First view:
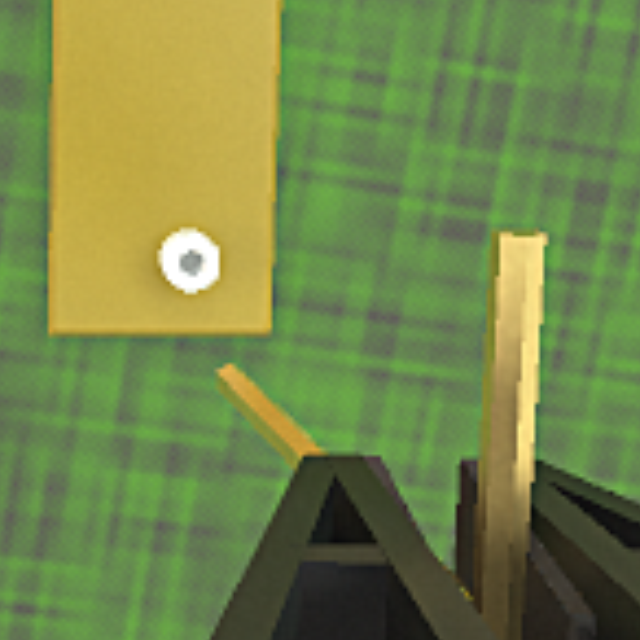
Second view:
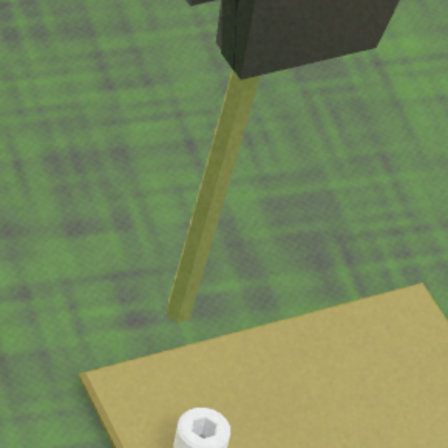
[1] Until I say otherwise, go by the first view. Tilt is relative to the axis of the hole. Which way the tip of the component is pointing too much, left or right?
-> It points too much to the left.
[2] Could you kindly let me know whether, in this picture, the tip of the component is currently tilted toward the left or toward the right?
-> The tip is tilted toward the left.
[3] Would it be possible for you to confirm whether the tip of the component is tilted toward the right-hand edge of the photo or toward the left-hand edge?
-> It is tilted toward the left-hand edge.
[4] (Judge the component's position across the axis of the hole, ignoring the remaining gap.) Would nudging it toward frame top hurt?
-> No
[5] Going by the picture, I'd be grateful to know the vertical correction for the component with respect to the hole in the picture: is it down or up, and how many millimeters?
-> Up, 7.6 mm
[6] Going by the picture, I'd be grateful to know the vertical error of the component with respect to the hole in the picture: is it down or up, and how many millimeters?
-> Down, 7.6 mm
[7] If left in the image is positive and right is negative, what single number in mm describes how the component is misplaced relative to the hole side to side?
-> -0.6 mm
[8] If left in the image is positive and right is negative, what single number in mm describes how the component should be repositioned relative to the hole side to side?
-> +0.6 mm
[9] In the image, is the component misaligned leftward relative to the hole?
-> No
